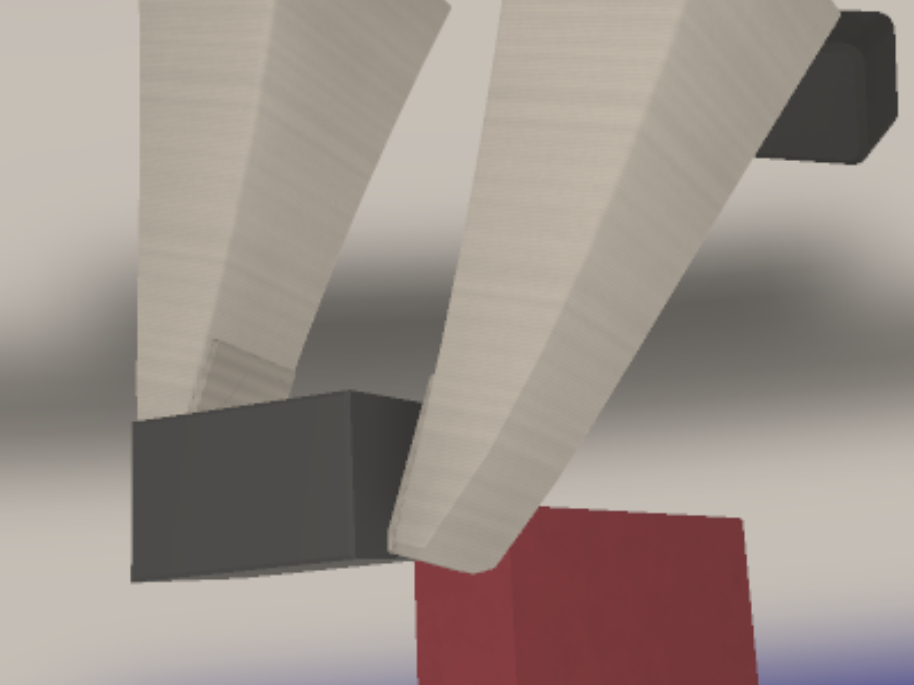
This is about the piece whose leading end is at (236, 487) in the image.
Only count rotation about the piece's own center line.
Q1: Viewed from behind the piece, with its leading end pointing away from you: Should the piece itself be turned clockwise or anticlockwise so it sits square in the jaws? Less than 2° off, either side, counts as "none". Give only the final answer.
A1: Anticlockwise
